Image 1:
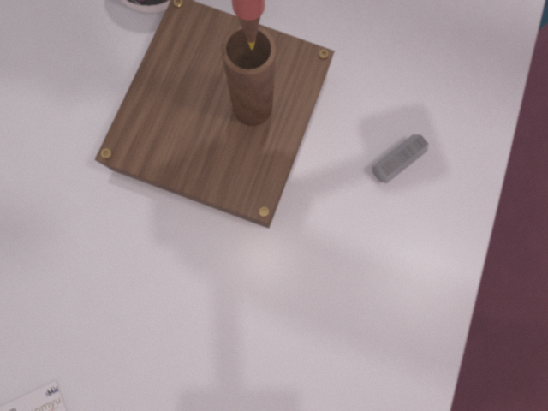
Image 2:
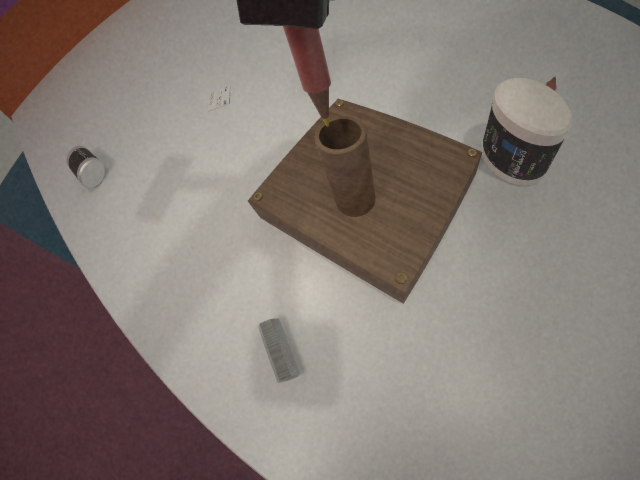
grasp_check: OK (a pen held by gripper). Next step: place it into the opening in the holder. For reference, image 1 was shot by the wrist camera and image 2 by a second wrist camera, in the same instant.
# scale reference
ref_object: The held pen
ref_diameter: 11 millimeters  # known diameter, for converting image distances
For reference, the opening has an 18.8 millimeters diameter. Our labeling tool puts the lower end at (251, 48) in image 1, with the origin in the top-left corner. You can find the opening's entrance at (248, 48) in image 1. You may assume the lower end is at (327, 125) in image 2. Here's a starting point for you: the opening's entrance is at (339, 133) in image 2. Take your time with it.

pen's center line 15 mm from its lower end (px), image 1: (249, 21)
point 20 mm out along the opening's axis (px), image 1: (246, 14)
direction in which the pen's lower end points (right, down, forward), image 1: [-0.02, 0.17, 0.98]
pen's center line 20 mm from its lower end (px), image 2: (317, 89)
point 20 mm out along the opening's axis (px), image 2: (331, 99)
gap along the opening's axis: 6 mm
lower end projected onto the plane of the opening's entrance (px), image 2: (330, 135)
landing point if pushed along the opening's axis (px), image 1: (252, 57)
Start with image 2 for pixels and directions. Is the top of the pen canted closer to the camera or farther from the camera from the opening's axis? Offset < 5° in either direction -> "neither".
neither
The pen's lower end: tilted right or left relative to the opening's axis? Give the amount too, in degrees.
1° left
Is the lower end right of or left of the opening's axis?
left
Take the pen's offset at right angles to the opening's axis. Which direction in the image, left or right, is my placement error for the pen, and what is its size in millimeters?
Left, 4 mm
